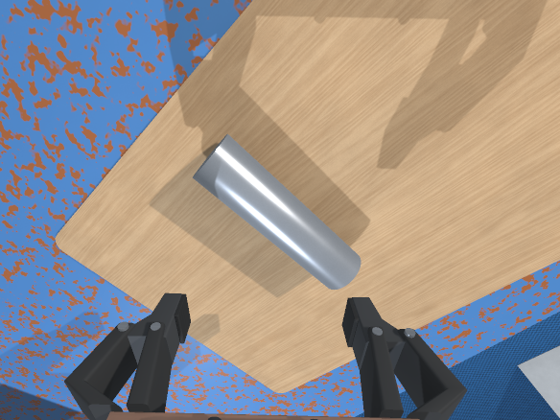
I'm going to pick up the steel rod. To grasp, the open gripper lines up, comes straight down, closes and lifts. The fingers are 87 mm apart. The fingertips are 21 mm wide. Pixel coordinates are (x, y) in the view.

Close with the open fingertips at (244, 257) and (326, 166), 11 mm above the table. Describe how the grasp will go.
It's held firmly, and lifts cleanly.
